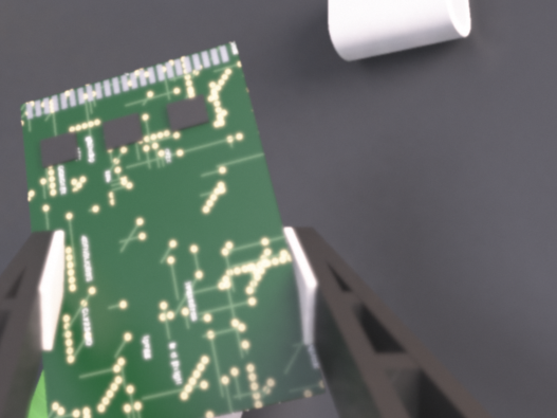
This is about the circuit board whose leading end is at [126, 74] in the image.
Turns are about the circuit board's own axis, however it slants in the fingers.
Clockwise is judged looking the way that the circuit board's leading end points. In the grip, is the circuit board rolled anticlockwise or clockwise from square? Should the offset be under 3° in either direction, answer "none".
anticlockwise

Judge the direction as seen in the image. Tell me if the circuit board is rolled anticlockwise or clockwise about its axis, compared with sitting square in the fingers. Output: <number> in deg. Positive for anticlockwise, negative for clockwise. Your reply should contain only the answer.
17.3

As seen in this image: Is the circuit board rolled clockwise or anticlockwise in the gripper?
anticlockwise
